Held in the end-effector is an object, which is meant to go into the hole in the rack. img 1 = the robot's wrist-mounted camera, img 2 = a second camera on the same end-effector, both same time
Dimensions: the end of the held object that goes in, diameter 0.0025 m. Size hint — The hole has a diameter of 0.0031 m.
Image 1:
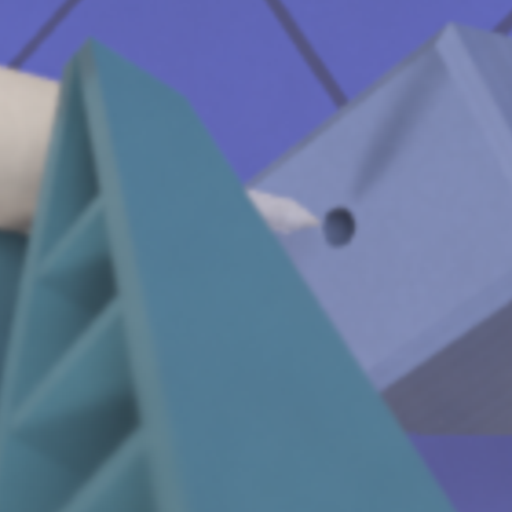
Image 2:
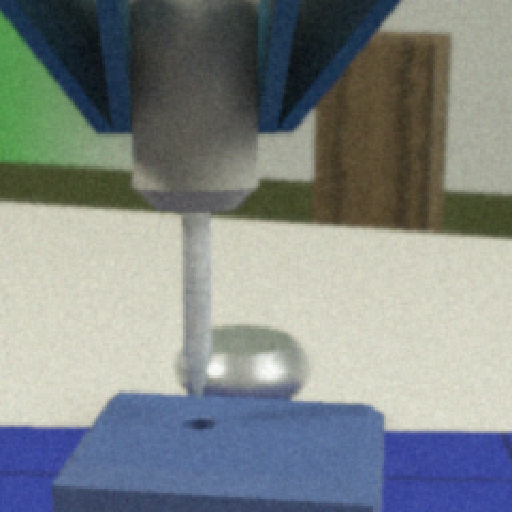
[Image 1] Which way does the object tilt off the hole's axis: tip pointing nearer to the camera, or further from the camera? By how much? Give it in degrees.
5° nearer

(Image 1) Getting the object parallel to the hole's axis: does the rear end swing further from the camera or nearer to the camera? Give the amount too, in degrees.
5° nearer

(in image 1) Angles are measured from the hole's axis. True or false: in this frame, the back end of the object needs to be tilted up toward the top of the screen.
False

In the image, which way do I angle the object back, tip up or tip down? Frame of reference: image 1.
Tip up

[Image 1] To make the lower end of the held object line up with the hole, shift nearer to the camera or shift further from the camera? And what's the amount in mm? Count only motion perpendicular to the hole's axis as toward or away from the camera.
0.2 mm nearer

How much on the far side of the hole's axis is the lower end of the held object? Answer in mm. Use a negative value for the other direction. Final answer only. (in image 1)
0.2
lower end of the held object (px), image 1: x=318, y=223
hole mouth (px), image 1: x=337, y=226
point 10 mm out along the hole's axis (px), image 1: x=260, y=216
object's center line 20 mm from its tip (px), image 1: x=141, y=181
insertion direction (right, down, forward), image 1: [0.66, 0.11, 0.75]
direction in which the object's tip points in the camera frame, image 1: [0.71, 0.18, 0.68]
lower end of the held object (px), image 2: x=198, y=397
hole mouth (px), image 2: x=198, y=422
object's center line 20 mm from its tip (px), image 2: x=195, y=168
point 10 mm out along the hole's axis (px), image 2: x=198, y=313
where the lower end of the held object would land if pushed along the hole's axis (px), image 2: x=198, y=421
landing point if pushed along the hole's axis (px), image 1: x=335, y=225

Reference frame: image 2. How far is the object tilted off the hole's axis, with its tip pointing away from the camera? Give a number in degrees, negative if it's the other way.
-6
